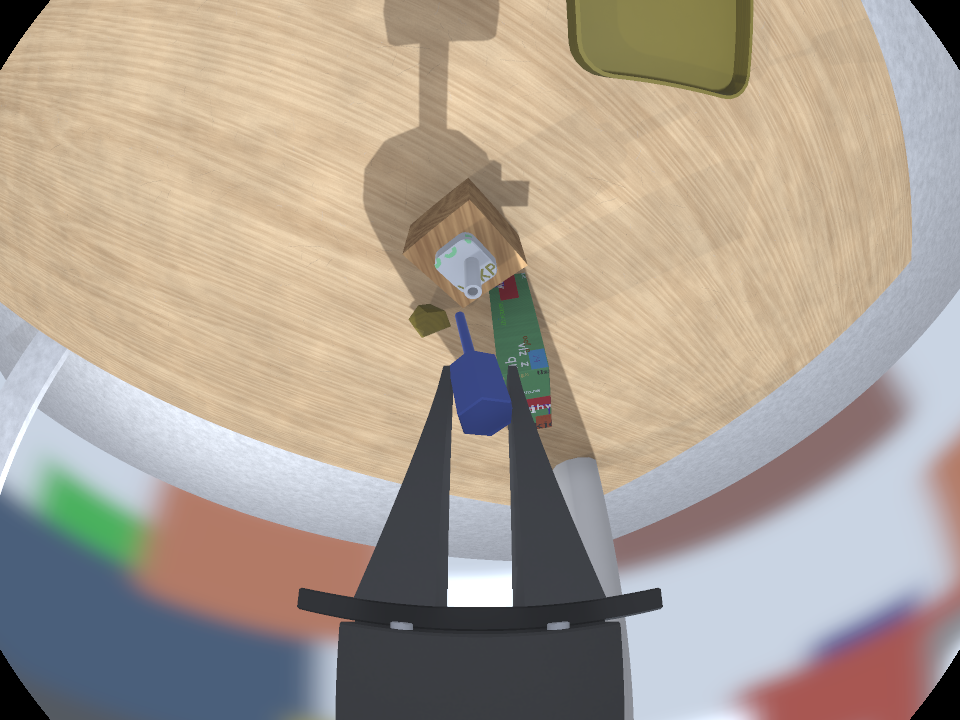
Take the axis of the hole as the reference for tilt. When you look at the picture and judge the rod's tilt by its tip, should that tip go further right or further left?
The tip should go further right.
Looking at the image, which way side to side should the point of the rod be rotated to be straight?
Right
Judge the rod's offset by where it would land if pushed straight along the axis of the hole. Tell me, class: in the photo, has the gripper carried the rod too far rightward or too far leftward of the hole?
It has carried it too far leftward.
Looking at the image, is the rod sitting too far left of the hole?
Yes
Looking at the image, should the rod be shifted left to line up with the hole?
No
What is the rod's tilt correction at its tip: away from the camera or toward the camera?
The tip needs 7.8° toward the camera.
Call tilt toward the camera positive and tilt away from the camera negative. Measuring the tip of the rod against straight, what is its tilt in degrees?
-7.8°
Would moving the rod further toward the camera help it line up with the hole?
No
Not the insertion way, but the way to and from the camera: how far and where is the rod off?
6 mm too close to the camera
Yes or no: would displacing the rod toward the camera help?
No
